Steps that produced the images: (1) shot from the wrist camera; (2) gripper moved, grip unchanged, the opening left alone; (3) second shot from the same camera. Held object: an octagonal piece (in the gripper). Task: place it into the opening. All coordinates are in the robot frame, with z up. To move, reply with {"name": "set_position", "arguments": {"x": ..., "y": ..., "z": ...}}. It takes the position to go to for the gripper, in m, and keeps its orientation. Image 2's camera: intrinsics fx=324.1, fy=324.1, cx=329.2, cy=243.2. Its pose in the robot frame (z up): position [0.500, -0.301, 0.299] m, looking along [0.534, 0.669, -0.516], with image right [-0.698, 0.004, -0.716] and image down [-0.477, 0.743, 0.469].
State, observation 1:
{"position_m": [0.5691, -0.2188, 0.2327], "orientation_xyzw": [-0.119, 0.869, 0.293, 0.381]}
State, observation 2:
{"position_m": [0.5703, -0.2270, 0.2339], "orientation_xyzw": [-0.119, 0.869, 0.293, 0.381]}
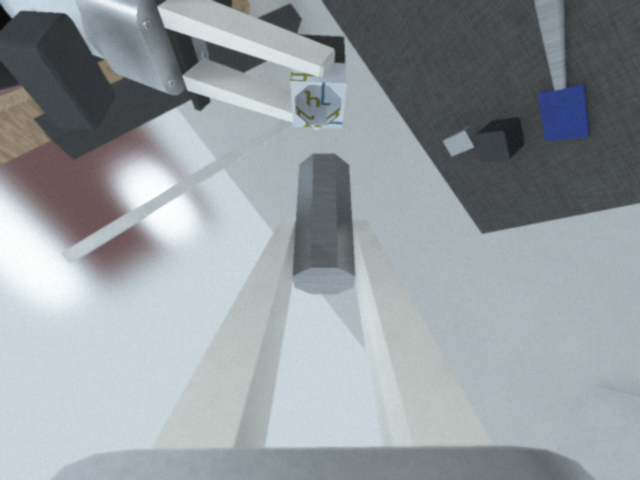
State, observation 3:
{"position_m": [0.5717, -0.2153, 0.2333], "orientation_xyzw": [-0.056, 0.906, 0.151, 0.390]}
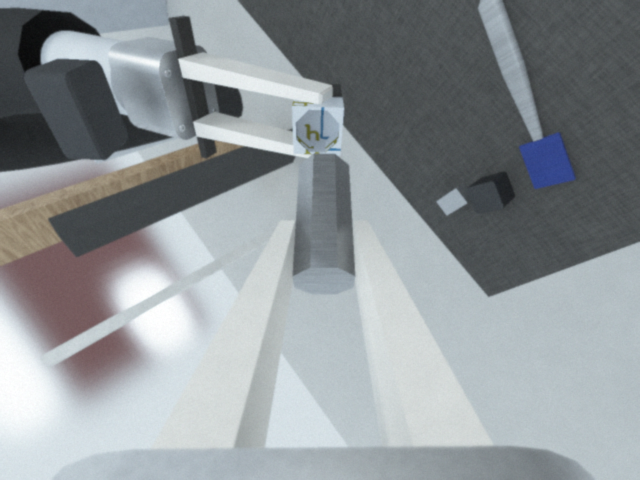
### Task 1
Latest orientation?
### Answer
[-0.056, 0.906, 0.151, 0.390]
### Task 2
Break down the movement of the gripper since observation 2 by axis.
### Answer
[0.0014, 0.0117, -0.0006]
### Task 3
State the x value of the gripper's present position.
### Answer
0.5717
